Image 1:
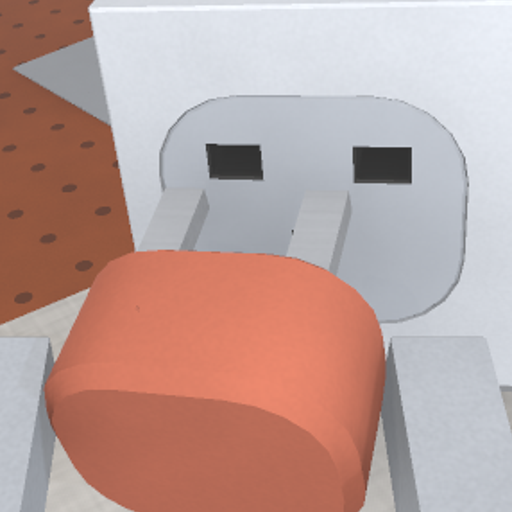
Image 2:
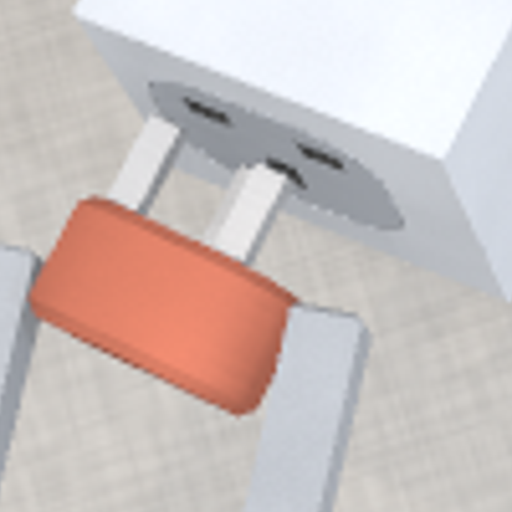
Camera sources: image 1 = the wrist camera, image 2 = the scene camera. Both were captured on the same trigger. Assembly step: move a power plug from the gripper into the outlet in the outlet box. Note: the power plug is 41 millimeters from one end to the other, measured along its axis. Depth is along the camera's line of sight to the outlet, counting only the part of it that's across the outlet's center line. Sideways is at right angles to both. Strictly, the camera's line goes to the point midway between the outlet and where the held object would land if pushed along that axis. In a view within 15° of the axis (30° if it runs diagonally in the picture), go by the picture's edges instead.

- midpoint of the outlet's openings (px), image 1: x=310, y=217
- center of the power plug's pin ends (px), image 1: x=268, y=242
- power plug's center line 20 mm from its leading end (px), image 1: x=236, y=341
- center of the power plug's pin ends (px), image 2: x=244, y=161
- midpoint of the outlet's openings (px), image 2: x=276, y=156
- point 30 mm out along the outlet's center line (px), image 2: x=199, y=303
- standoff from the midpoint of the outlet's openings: 2.0 mm
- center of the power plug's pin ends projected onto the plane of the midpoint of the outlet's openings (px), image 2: x=249, y=151
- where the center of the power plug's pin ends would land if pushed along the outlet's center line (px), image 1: x=270, y=235
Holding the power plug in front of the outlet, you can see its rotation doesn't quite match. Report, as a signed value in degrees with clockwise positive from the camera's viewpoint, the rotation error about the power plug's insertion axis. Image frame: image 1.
-4 degrees
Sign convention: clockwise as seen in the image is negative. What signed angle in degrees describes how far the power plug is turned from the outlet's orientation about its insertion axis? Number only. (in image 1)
4
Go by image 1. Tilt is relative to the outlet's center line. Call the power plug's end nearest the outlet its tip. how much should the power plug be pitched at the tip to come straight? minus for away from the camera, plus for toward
-10°
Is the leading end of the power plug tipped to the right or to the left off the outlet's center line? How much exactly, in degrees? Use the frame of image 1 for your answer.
1° right
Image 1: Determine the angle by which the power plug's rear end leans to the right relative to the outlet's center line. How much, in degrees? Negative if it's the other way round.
-1
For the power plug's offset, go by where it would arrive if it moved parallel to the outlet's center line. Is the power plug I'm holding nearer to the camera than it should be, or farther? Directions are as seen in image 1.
It's farther than it should be.
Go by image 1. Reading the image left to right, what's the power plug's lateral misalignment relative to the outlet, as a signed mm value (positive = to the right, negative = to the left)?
-5.1 mm
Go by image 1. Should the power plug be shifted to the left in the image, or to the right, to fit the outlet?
It should be shifted to the right.
